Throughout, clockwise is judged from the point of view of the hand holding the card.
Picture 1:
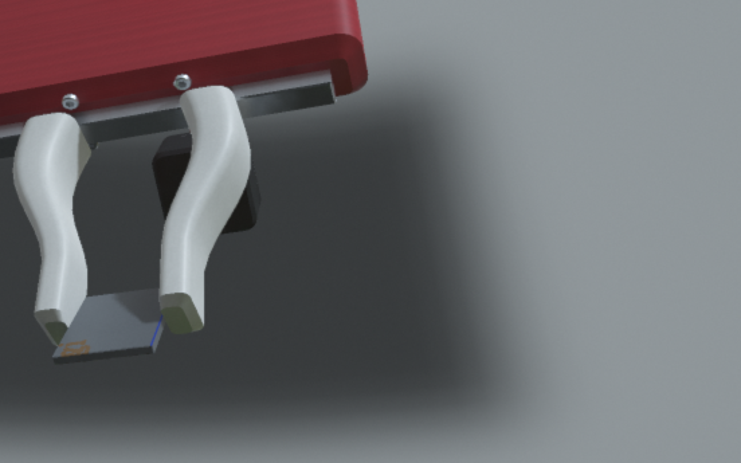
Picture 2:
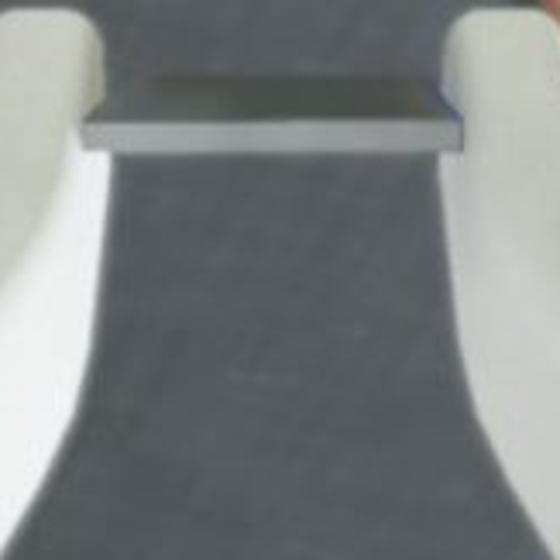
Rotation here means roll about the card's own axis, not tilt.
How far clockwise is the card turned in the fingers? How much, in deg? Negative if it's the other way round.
0
